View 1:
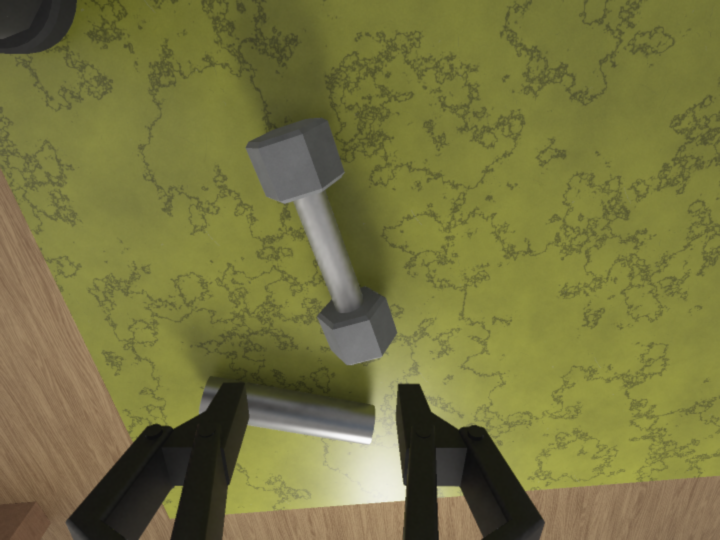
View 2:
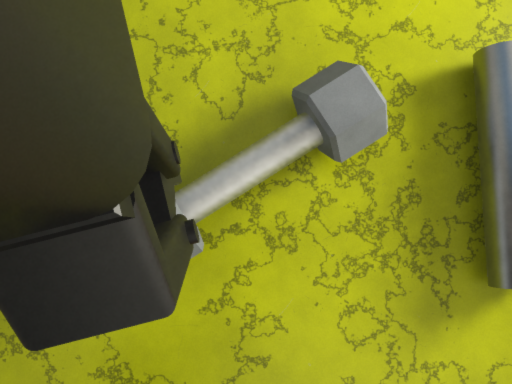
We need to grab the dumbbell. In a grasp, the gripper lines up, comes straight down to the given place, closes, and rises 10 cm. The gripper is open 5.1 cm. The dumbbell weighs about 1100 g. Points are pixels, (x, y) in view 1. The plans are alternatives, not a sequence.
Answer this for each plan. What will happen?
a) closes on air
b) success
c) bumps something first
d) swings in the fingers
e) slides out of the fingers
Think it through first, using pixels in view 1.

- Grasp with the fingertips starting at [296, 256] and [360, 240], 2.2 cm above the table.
Way in: clear.
The fingers overlap it by 1.5 cm from their tips.
Width at the pads: 2.4 cm
Once gripped, the pads press on it head-on.
Weight: about 1100 g
Center of mass: [329, 250], 0.1 cm horizontally from the middle of where it's gripped
The pads can hold that.
Answer: b

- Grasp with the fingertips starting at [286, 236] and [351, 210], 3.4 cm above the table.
Way in: clear.
The fingers overlap it by 0.3 cm from their tips.
They meet a corner or a slope.
That's too steep for friction to hold.
Answer: e

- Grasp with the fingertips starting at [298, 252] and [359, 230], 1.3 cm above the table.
Way in: clear.
The fingers overlap it by 2.5 cm from their tips.
Width at the pads: 2.4 cm
Once gripped, the pads press on it head-on.
Weight: about 1100 g
Center of mass: [329, 250], 0.2 cm horizontally from the middle of where it's gripped
The pads can hold that.
Answer: b
